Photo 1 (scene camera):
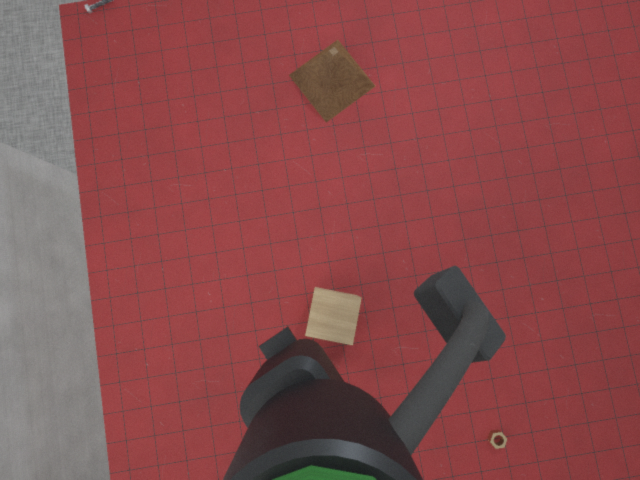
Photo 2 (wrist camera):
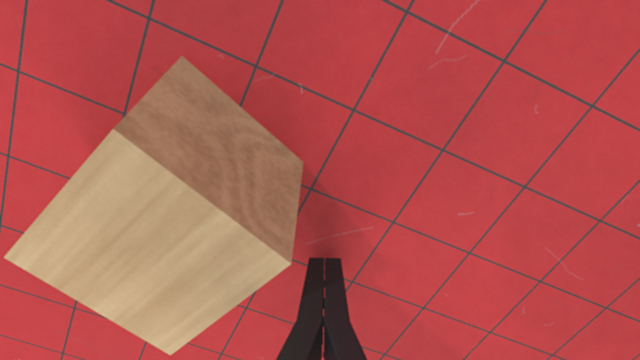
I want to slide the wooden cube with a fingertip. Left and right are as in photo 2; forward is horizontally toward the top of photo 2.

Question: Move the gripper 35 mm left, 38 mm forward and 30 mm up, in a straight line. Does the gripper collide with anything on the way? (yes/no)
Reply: yes

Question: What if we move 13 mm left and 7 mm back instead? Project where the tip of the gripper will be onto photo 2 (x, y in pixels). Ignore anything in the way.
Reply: (279, 294)

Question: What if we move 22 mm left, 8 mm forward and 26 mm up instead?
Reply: (229, 328)
